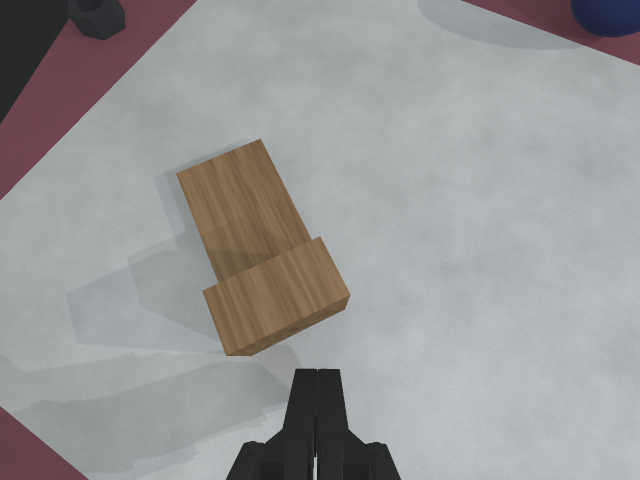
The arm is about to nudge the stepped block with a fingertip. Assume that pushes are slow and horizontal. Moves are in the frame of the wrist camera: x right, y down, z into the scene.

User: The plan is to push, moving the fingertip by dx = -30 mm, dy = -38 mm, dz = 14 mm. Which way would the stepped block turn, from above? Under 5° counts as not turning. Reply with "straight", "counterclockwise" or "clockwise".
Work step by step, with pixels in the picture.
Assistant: The push goes from [317, 387] to [259, 300].
In the picture, it goes mostly up.
The center of mass is at [267, 265].
The push's line passes left of the center of mass.
Pushing up, left of the center of mass, turns it clockwise.
Answer: clockwise
